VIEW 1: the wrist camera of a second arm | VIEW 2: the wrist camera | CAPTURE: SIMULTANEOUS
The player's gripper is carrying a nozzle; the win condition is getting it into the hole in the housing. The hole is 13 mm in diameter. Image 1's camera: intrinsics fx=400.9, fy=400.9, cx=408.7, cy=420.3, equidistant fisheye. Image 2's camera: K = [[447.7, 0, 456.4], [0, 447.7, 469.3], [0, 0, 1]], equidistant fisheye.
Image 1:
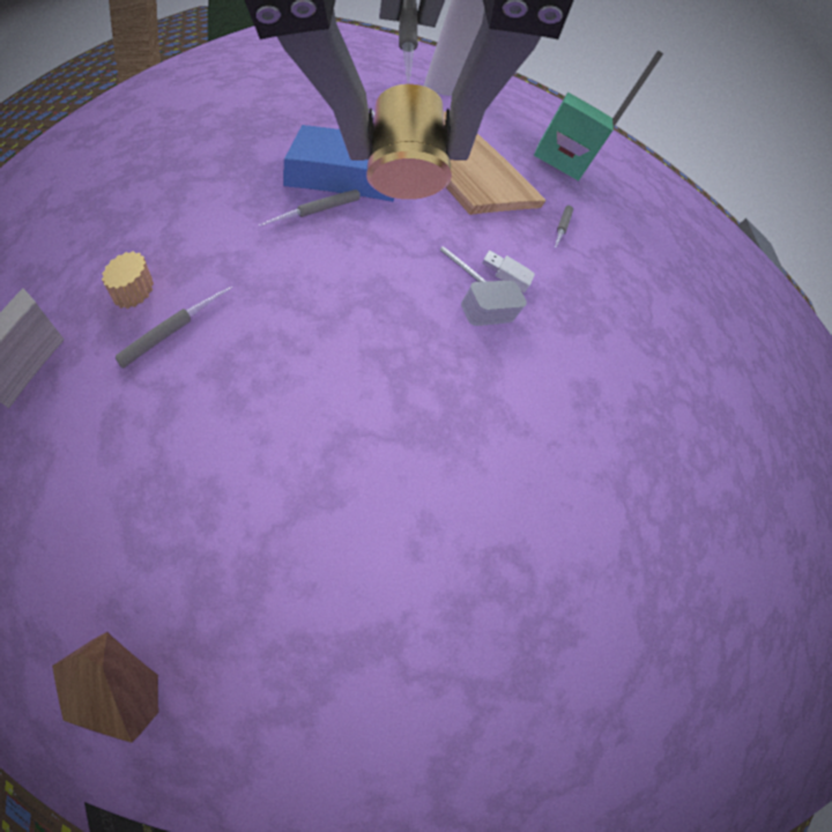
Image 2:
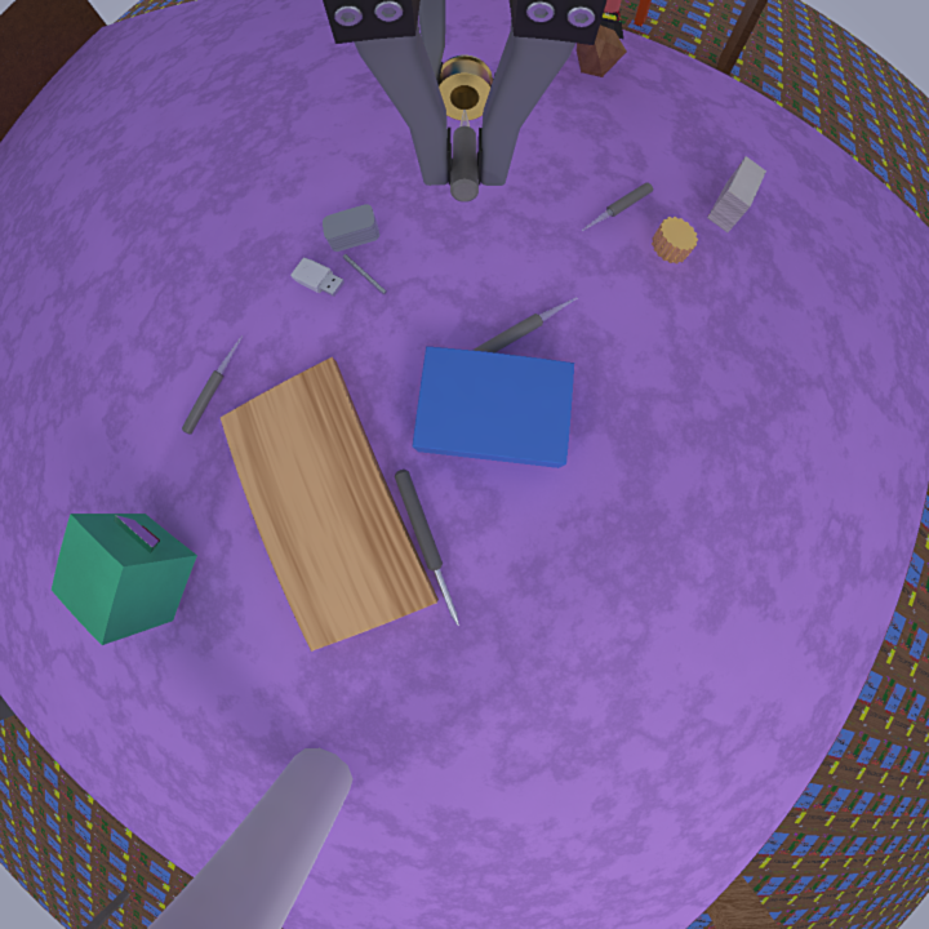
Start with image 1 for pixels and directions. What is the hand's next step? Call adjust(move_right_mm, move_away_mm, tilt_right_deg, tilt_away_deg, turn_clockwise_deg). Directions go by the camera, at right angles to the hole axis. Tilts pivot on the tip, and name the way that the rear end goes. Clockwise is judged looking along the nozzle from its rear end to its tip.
adjust(0.3, -1.3, 0, 0, 0)
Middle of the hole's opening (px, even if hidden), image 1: (409, 106)
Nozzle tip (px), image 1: (408, 83)
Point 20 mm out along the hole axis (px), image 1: (409, 75)
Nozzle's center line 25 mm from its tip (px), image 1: (408, 50)
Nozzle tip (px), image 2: (464, 110)
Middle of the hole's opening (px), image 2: (464, 97)
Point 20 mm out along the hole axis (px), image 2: (464, 111)
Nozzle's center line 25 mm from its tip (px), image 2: (464, 131)
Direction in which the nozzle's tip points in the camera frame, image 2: [0.01, -0.91, 0.41]
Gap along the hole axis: 15.8 mm
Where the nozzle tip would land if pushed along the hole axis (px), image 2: (464, 100)
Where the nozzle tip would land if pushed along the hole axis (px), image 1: (408, 108)
